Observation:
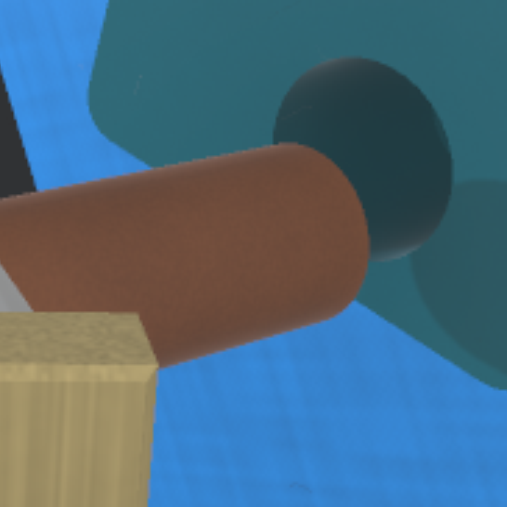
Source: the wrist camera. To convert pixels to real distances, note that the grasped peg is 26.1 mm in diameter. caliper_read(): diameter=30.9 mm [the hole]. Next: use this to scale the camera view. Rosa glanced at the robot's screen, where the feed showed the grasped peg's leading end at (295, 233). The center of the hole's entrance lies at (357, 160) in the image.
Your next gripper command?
Tilt the grasped peg's tail end 5° toward the bottom of the picture and 3° to the near side, pivoting on its tip. Shift the grasped peg 6.7 mm toward the top of the picture and 3.0 mm to the near side. Then push it straight in.
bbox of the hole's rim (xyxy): [272, 57, 452, 261]
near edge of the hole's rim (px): (443, 127)
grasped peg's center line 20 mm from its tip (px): (193, 258)
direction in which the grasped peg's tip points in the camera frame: [0.83, -0.17, 0.53]
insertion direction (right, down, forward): [0.77, -0.24, 0.59]
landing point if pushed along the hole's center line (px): (359, 208)
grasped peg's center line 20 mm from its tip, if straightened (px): (203, 269)
